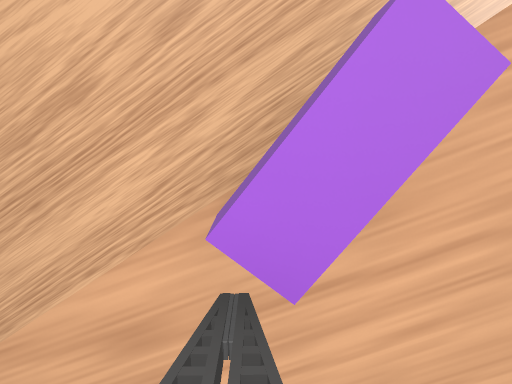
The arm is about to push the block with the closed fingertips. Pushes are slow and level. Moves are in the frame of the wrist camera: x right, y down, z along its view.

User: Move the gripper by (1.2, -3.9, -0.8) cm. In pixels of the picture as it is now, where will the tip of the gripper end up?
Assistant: (265, 201)

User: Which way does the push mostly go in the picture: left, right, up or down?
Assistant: up

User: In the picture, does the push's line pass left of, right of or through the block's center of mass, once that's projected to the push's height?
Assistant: Left of it

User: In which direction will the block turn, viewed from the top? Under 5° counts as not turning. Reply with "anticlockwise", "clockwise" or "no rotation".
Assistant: clockwise

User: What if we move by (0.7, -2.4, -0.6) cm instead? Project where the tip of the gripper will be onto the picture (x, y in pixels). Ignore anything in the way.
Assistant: (252, 241)
